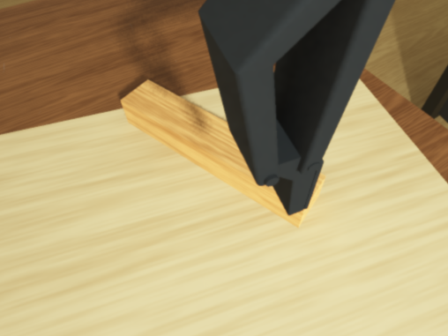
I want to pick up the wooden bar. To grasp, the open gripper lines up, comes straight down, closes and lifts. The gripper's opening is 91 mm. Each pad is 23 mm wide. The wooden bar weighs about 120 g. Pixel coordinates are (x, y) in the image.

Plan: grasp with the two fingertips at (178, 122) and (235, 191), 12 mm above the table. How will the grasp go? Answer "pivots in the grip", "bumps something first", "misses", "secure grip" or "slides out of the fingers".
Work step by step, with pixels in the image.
Way in: a finger hits the wooden bar at (164, 114).
Answer: bumps something first
